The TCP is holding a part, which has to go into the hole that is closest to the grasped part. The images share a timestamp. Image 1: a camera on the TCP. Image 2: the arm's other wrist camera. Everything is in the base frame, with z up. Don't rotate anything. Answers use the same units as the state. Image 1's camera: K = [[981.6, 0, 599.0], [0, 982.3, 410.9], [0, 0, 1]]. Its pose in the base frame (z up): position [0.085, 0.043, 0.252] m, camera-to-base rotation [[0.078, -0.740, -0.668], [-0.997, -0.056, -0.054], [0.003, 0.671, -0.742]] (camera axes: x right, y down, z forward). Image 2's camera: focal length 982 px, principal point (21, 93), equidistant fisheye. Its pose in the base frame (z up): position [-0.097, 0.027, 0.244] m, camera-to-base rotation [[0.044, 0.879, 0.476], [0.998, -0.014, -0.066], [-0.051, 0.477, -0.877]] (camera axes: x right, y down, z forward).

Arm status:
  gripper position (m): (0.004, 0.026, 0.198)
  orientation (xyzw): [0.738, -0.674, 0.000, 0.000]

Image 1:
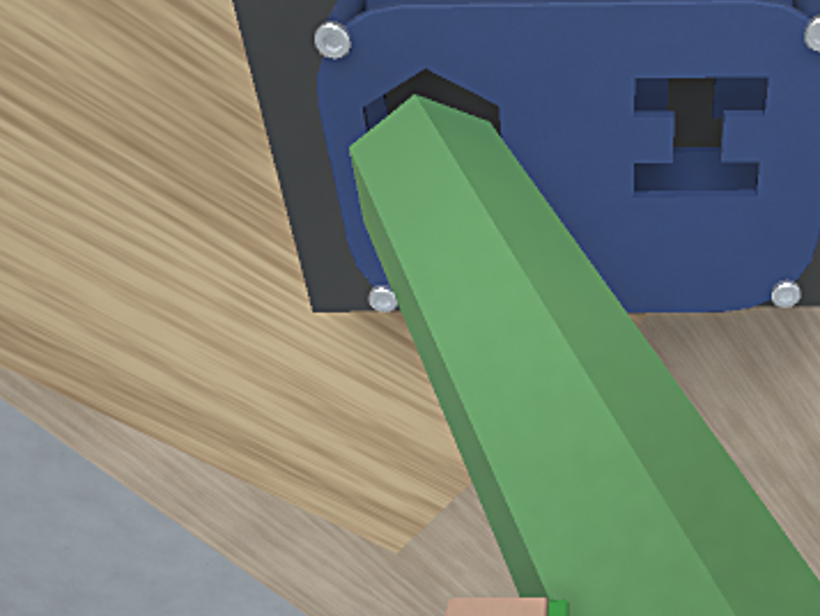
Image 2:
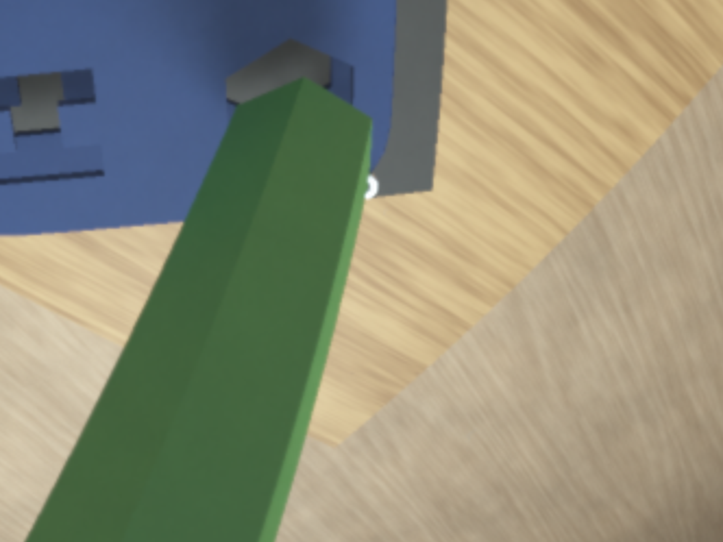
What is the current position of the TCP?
(0.004, 0.026, 0.198)
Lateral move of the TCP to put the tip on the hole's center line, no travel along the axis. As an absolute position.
(0.003, 0.026, 0.198)
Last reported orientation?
[0.738, -0.674, 0.000, 0.000]
